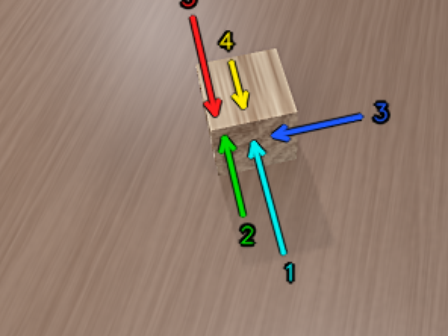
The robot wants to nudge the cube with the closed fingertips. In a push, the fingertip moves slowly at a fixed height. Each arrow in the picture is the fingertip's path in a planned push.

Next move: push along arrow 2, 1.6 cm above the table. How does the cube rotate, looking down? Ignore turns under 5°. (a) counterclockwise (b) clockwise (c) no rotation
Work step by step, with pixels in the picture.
The push goes from (243, 214) to (224, 138).
In the picture, it goes mostly up.
The center of mass is at (247, 112).
The push's line passes left of the center of mass.
Pushing up, left of the center of mass, turns it clockwise.
Answer: b
